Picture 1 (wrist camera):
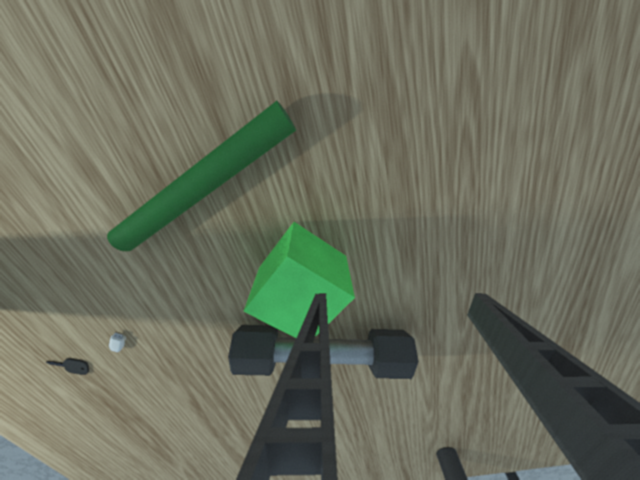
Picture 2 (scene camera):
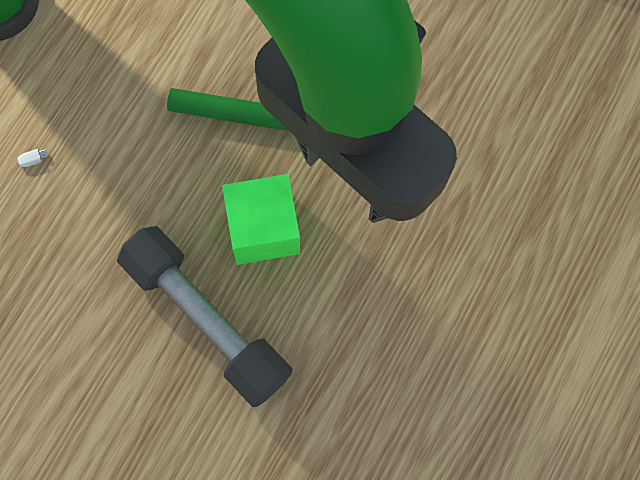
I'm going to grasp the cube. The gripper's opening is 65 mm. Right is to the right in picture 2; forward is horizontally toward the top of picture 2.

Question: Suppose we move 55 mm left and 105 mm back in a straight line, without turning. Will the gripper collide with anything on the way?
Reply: No.
